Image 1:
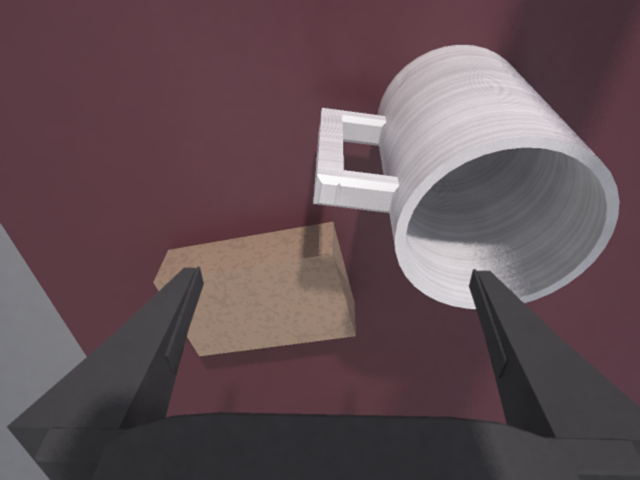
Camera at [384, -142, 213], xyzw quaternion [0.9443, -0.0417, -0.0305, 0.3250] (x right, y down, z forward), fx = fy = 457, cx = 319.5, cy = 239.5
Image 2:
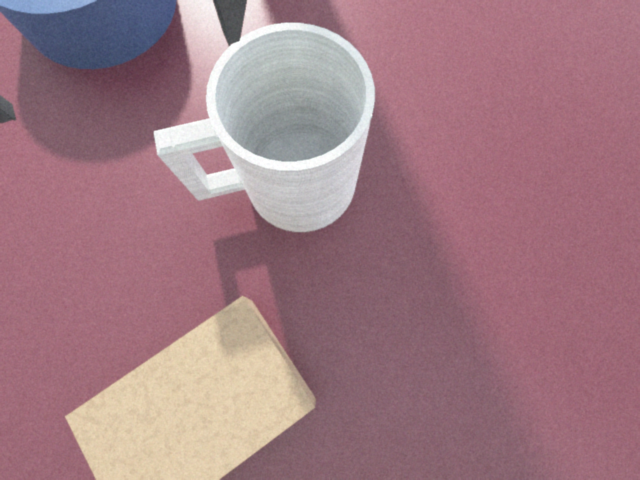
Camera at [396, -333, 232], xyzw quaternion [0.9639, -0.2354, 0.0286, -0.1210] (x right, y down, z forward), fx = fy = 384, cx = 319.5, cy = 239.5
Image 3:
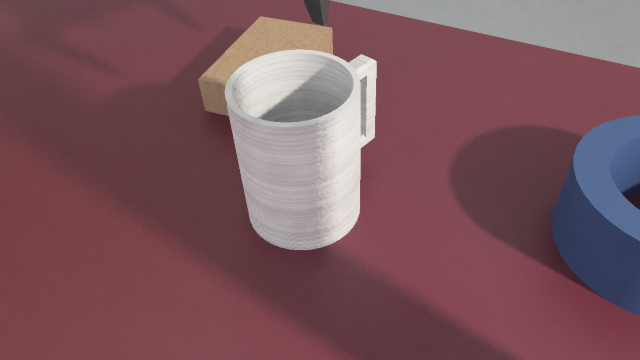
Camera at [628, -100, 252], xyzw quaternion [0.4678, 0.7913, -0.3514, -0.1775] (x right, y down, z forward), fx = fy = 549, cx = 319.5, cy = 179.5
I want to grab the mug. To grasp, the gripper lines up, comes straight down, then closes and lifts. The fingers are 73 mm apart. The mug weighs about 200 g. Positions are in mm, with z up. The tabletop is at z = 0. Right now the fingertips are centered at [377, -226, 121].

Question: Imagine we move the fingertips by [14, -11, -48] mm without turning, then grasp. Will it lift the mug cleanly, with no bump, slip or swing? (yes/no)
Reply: yes

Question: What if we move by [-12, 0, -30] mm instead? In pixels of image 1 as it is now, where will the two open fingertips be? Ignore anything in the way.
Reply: [187, 215] and [411, 216]

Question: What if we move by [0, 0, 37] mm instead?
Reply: [161, 392] and [511, 398]
